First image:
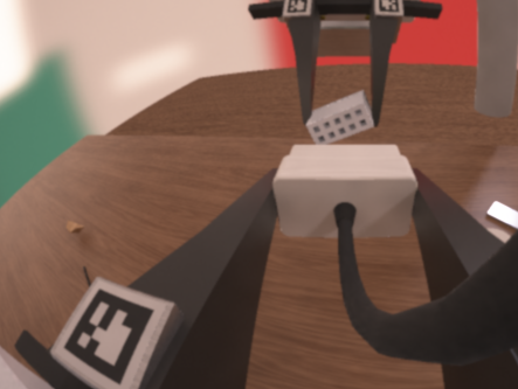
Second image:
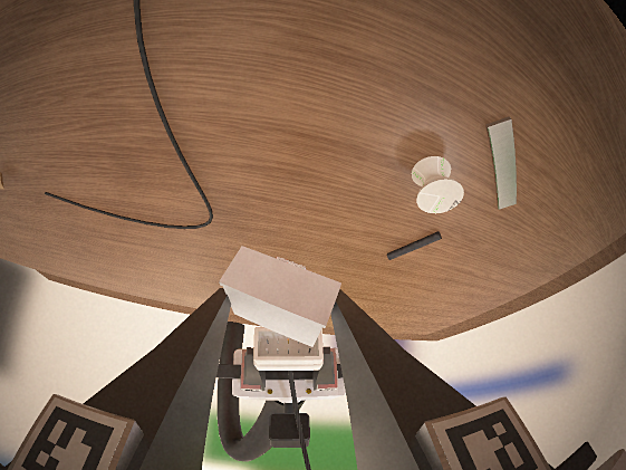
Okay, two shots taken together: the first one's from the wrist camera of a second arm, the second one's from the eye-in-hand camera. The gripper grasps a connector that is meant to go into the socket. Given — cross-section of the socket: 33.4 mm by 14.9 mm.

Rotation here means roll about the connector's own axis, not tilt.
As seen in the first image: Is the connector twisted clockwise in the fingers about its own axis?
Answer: no
